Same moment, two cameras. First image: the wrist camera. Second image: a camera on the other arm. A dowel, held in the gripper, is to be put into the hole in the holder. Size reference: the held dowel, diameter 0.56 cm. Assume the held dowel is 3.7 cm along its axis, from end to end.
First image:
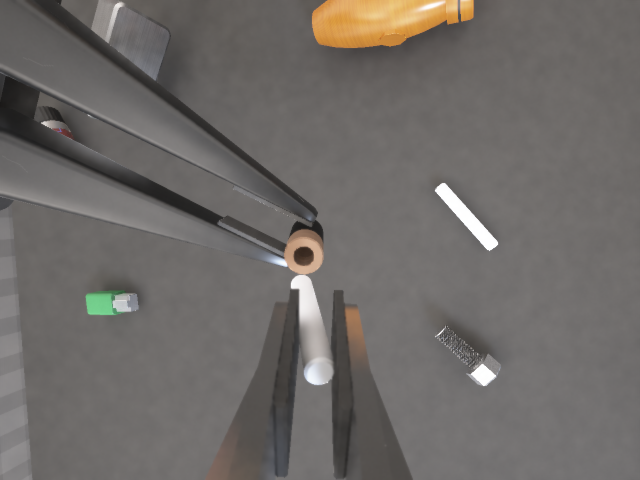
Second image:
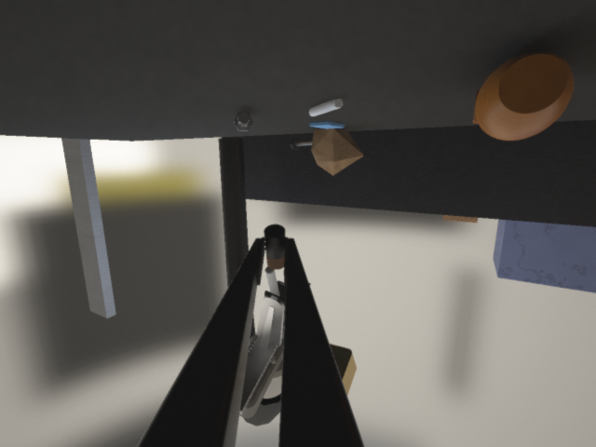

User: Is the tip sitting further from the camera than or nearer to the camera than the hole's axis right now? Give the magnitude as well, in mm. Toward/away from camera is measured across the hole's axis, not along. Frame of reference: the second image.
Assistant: further, 2.5 mm

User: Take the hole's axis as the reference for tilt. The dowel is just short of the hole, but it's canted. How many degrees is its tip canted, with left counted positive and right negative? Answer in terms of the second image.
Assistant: +4°

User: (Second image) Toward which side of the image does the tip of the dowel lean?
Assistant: Left

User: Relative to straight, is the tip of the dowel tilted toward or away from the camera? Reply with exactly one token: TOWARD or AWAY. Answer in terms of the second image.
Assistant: TOWARD

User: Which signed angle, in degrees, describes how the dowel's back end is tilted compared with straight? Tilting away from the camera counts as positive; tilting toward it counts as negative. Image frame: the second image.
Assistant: +7°
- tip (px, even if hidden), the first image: (301, 283)
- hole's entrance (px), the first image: (303, 256)
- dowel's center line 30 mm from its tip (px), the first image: (315, 348)
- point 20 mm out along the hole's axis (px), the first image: (299, 285)
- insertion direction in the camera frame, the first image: [0.01, -0.29, 0.96]
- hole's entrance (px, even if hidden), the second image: (276, 262)
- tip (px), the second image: (269, 269)
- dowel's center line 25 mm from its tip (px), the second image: (274, 291)
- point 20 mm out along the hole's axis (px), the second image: (278, 285)
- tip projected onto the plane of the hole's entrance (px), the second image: (268, 260)
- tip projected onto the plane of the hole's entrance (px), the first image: (302, 273)
